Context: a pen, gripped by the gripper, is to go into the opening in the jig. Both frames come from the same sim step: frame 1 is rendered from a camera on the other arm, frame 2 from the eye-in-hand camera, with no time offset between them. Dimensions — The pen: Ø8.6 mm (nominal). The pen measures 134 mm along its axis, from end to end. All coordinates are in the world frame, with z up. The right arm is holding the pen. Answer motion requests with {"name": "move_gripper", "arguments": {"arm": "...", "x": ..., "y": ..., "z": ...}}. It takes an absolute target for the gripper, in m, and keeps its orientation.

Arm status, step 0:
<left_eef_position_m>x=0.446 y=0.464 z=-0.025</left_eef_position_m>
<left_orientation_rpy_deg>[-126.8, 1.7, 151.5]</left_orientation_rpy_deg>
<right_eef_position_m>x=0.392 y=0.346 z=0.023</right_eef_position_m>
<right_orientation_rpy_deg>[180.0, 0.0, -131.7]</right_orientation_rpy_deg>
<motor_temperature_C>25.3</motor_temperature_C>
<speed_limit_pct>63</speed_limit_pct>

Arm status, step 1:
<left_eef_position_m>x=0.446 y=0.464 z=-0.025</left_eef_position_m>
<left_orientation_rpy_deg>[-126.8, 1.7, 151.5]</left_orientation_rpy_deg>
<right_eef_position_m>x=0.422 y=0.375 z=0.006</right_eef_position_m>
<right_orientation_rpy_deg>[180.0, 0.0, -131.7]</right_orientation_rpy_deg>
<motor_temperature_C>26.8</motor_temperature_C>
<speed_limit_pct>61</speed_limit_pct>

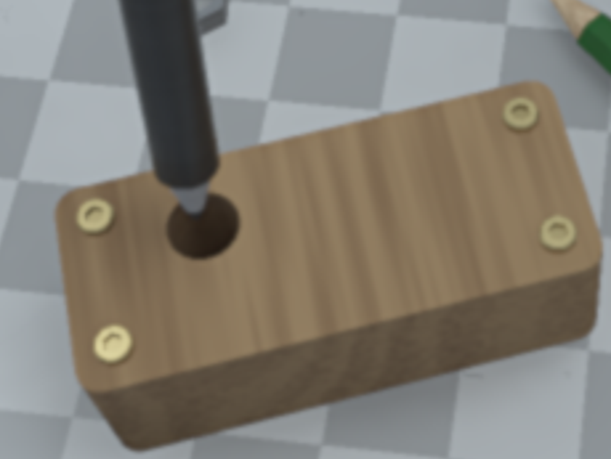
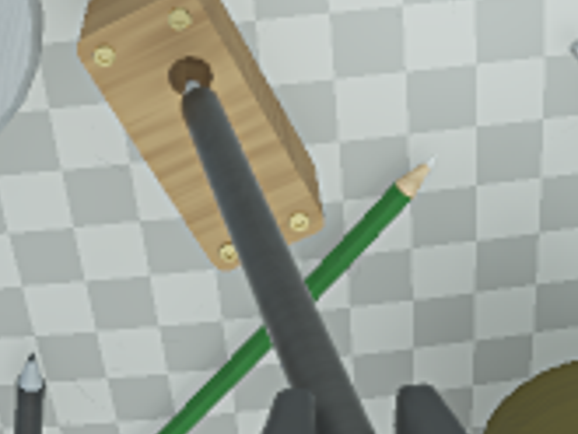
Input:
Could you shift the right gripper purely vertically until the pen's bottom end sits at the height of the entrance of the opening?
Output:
{"name": "move_gripper", "arguments": {"arm": "right", "x": 0.422, "y": 0.375, "z": 0.003}}
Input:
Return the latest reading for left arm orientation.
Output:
[-126.8, 1.7, 151.5]
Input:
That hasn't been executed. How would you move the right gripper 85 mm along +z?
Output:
{"name": "move_gripper", "arguments": {"arm": "right", "x": 0.422, "y": 0.375, "z": 0.091}}
